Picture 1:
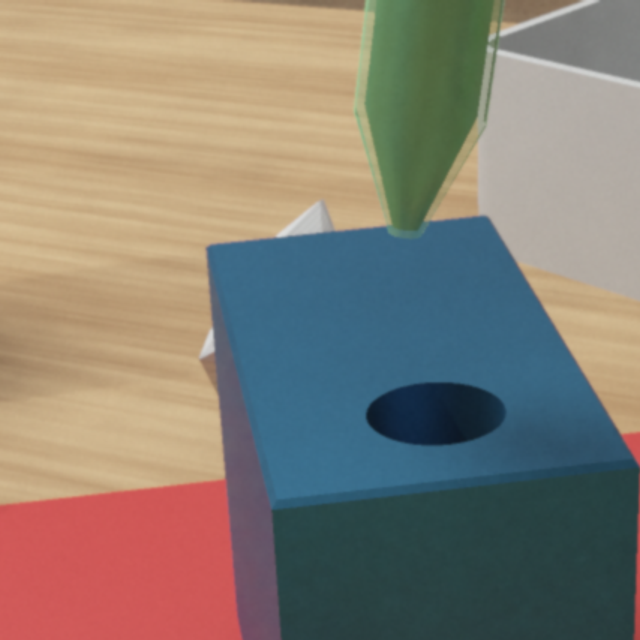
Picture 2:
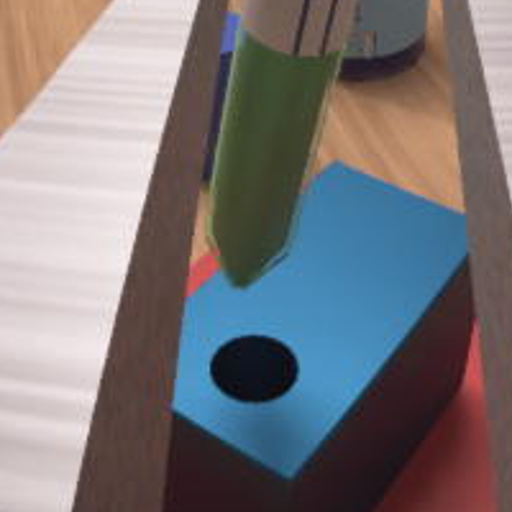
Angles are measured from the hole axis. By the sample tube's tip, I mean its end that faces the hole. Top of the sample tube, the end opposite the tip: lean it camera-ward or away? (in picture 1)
Camera-ward
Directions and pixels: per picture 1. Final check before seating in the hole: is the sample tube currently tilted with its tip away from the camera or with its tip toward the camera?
It is tilted with its tip 6° toward the camera.
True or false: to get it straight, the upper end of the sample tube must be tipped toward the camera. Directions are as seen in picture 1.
True
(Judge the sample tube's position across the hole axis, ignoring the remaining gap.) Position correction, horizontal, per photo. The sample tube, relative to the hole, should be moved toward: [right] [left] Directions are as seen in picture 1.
Right
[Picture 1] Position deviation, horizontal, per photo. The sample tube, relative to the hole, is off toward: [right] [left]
Left
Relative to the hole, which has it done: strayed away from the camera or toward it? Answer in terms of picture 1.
away
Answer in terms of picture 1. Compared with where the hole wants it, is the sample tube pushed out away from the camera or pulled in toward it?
Pushed out
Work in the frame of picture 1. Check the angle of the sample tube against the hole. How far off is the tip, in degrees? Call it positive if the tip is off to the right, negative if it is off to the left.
-9°
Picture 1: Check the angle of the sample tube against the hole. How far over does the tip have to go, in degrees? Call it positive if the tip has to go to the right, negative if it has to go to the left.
+9°
